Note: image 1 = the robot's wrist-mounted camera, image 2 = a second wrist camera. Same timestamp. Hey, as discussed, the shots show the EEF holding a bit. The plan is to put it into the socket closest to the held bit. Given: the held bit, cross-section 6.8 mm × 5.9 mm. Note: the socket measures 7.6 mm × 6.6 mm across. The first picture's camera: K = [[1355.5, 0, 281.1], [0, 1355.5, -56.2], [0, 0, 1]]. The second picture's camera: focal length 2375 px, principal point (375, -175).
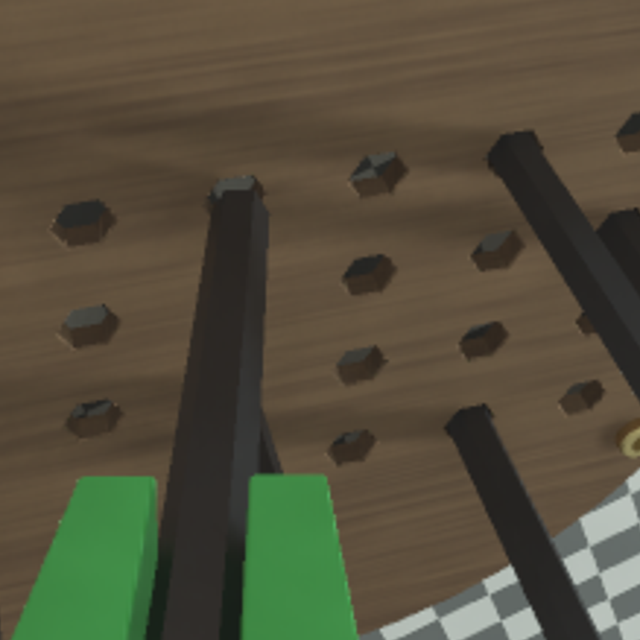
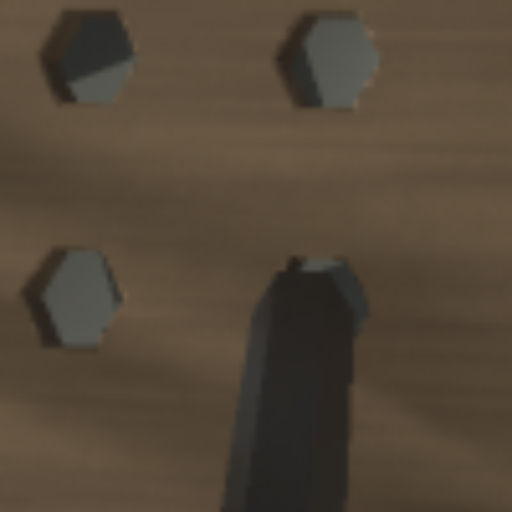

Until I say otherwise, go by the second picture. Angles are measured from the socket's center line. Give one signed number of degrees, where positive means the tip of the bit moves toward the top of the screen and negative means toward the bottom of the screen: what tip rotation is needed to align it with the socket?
-22
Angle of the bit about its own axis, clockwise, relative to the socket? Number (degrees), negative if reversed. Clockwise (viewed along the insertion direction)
0
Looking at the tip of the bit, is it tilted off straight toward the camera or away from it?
Away
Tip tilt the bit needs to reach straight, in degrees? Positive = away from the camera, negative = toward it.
-17°
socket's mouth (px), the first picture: (235, 200)
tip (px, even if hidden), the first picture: (240, 212)
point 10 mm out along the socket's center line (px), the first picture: (257, 260)
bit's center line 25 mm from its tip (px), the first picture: (230, 306)
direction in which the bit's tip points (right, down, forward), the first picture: [0.01, -0.17, 0.98]
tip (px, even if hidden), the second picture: (303, 311)
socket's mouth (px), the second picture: (315, 307)
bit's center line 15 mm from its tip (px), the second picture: (294, 405)
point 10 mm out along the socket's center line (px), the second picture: (265, 304)
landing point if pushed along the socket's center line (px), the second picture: (315, 312)
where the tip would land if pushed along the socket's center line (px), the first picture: (235, 198)
